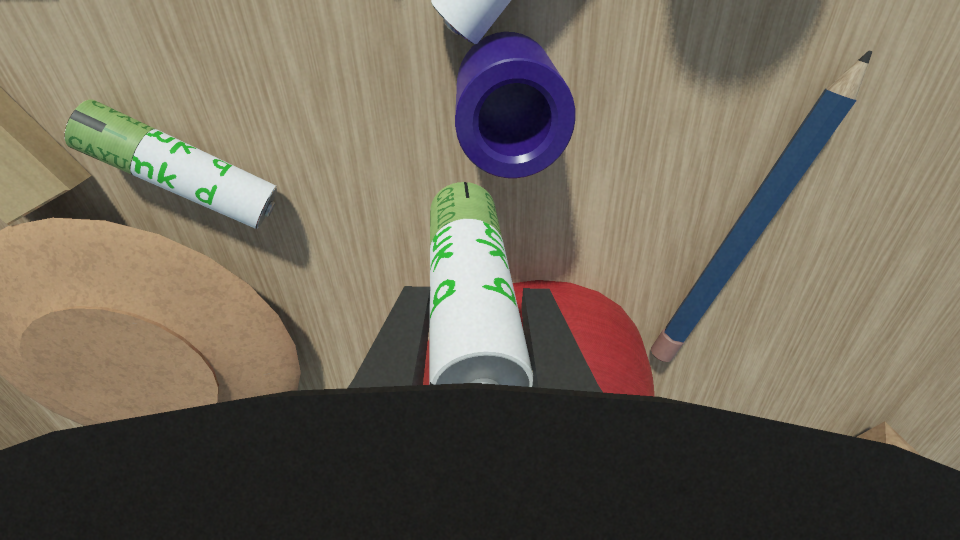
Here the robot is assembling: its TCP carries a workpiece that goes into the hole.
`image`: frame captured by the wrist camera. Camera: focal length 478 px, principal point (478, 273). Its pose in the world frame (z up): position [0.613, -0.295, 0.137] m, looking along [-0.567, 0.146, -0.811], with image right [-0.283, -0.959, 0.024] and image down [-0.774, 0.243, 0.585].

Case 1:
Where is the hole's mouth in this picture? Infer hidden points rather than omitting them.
(515, 123)
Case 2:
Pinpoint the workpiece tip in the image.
(462, 211)
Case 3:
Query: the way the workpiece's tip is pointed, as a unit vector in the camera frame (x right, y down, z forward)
[-0.08, -0.59, 0.81]
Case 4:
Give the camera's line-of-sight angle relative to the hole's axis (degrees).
19.2
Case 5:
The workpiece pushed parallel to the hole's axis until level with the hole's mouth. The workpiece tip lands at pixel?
(462, 187)
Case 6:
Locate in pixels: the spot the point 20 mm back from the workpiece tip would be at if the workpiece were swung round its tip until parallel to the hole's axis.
(462, 262)
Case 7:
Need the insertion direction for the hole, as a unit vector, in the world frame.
[0.00, 0.00, -1.00]
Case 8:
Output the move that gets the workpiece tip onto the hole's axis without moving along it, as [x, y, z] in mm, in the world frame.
[11.3, -15.8, 0.0]
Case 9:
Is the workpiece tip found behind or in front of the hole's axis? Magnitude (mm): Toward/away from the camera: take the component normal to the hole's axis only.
13.9 mm behind
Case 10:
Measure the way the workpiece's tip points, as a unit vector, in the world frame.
[0.02, 0.05, -1.00]
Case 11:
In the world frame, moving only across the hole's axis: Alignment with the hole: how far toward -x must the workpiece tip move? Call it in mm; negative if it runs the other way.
-11.3
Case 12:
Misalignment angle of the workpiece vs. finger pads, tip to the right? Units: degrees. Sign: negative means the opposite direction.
-5.0
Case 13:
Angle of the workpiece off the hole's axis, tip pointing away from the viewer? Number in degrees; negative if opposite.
-0.6
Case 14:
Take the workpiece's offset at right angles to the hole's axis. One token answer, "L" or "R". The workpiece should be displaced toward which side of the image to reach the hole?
R
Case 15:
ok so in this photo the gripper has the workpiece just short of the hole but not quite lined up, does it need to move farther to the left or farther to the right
farther to the right
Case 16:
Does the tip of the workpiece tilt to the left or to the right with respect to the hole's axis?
Left
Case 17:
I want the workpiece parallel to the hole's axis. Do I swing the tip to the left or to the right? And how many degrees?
3.1 degrees right
